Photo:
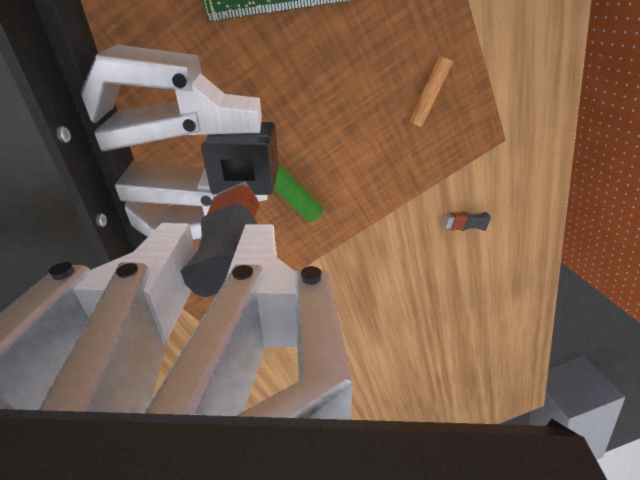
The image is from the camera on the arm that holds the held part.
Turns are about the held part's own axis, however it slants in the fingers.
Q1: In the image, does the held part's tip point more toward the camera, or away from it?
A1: away
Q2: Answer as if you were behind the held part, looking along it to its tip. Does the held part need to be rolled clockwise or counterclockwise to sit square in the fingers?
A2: clockwise
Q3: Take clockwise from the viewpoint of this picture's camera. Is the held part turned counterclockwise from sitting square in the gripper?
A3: yes
